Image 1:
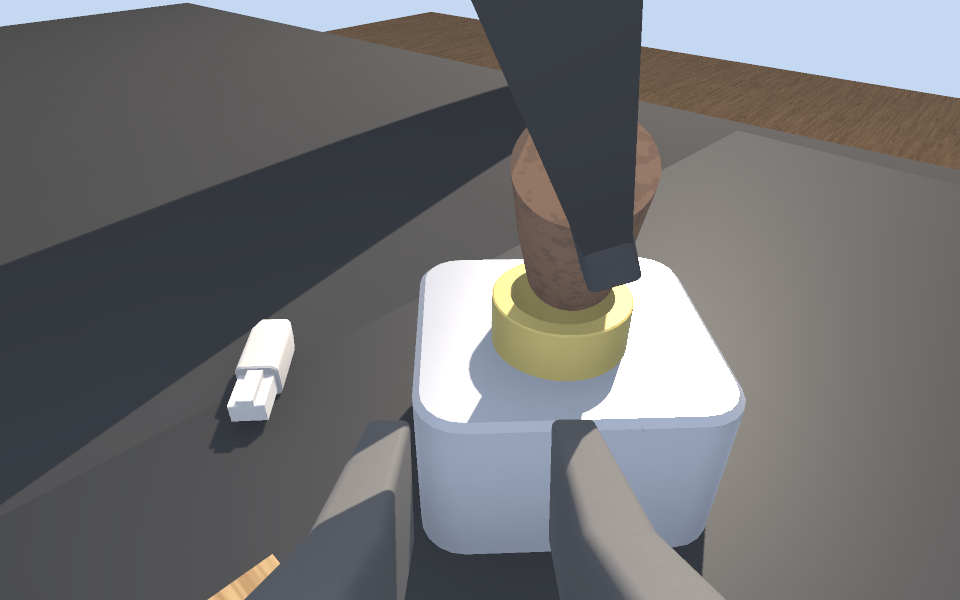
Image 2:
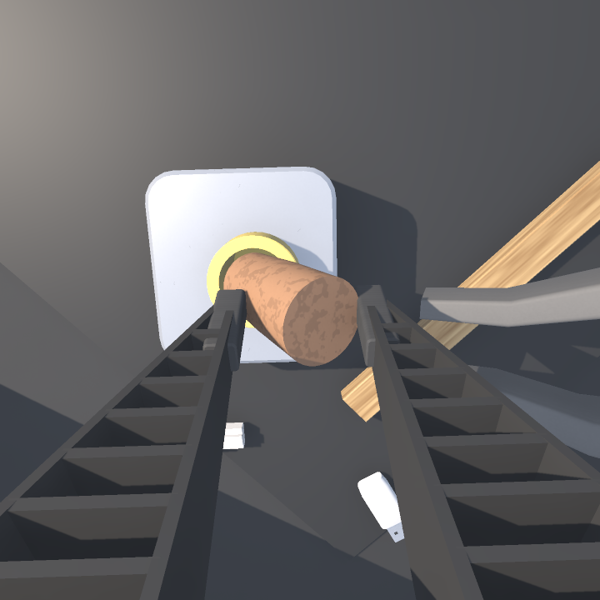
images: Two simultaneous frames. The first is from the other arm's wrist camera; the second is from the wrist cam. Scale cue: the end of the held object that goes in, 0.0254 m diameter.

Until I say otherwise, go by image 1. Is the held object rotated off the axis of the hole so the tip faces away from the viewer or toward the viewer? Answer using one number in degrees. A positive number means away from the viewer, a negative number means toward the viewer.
33
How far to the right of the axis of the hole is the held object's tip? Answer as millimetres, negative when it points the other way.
1.6
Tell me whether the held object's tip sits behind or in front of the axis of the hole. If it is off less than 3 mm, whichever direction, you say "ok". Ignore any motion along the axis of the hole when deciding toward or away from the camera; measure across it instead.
ok
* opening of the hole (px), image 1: (562, 293)
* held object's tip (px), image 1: (571, 269)
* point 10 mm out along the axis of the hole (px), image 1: (565, 259)
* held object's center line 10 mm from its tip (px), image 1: (573, 250)
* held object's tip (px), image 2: (252, 282)
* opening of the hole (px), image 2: (253, 283)
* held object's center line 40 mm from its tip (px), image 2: (316, 318)
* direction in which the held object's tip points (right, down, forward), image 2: [-0.55, -0.29, 0.79]
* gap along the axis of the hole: 7.1 mm
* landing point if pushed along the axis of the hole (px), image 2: (253, 278)
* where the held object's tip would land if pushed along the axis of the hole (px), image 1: (568, 293)
